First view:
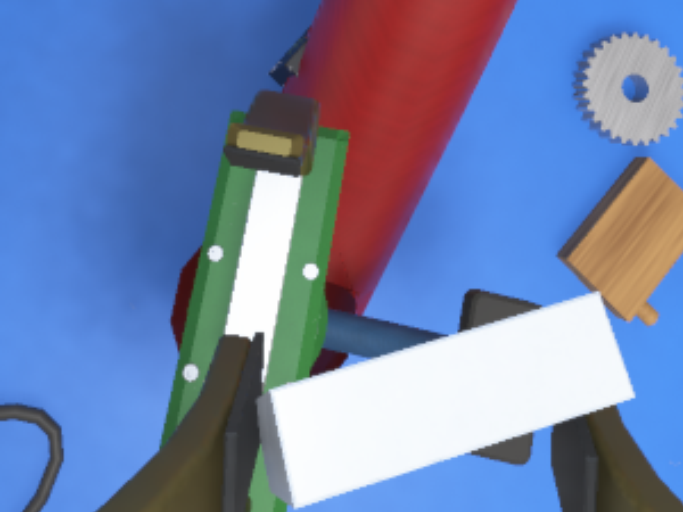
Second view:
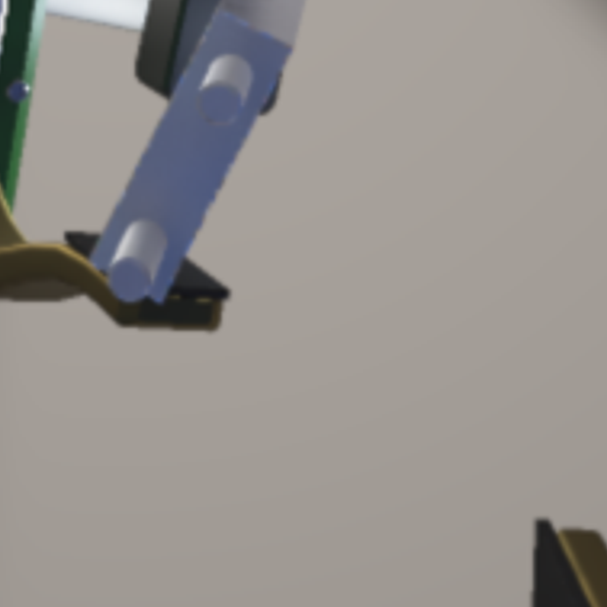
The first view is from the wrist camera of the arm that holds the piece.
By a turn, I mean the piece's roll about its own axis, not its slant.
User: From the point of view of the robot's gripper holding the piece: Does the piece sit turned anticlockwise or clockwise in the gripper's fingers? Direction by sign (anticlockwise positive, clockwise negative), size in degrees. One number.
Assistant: 18.6
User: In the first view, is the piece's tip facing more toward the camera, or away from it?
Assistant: away
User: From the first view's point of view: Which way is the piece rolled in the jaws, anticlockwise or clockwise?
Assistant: anticlockwise
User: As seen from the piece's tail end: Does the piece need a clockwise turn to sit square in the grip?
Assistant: yes
